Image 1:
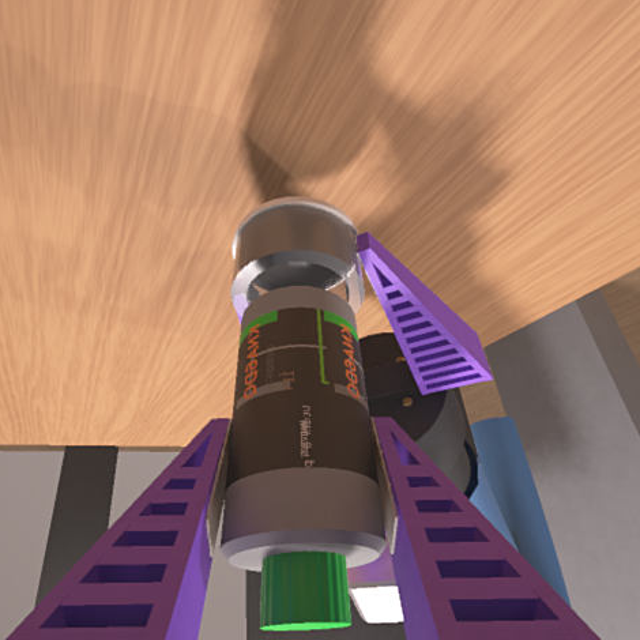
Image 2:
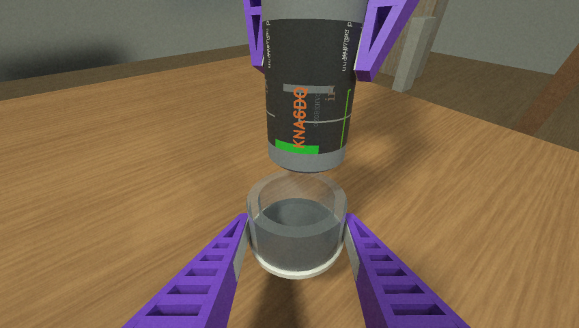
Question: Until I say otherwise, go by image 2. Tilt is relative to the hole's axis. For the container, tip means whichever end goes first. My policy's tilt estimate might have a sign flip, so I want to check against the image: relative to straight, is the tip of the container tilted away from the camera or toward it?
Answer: The tip is tilted toward the camera.
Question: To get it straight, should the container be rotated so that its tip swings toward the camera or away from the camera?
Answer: Away from the camera
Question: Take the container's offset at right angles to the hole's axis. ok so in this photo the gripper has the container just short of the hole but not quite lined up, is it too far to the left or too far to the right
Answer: too far to the right
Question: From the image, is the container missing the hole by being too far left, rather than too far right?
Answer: No
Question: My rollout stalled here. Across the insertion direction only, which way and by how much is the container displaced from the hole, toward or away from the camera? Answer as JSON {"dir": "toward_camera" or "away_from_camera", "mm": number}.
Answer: {"dir": "away_from_camera", "mm": 9.8}
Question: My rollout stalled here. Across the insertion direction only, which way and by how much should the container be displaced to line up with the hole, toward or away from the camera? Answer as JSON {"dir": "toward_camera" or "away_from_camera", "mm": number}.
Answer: {"dir": "toward_camera", "mm": 9.8}
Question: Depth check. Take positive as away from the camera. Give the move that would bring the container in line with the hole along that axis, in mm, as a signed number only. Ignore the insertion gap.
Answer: -9.8
